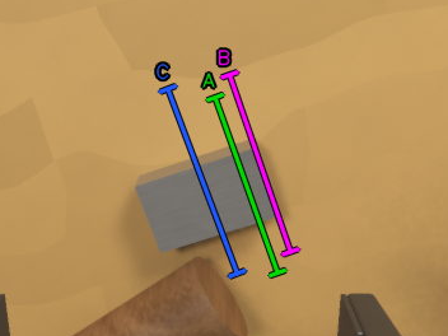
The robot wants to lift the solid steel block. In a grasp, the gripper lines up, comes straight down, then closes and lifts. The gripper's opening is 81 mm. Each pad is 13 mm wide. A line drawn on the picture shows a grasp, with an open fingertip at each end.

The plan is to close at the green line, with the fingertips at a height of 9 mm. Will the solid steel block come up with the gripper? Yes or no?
Yes
